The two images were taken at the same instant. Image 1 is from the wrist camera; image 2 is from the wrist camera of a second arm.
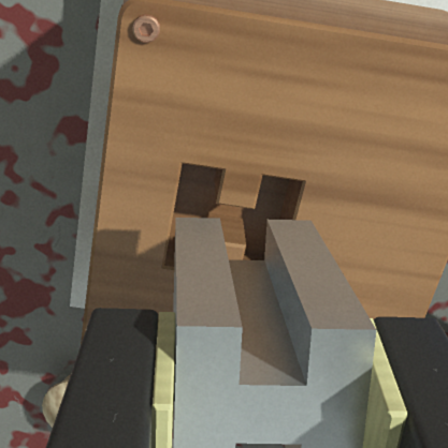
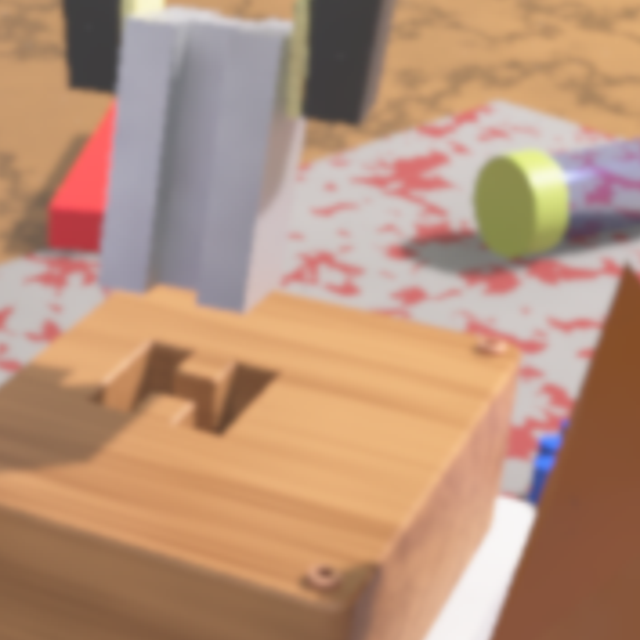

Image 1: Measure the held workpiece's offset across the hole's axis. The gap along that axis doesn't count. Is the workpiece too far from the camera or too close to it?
Too far from the camera, by 1 mm.

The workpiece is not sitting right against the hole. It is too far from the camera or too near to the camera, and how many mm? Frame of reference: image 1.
Too far from the camera, by 1 mm.

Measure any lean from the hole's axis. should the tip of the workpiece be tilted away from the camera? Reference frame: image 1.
no

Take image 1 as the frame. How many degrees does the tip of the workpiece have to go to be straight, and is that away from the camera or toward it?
11°, toward the camera

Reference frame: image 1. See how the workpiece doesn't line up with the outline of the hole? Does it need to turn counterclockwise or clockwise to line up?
clockwise

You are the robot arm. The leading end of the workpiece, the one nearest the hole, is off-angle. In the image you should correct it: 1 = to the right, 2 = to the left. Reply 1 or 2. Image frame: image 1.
1

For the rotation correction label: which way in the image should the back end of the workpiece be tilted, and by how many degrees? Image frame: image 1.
Left, 3°

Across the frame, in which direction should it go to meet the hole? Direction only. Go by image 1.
left
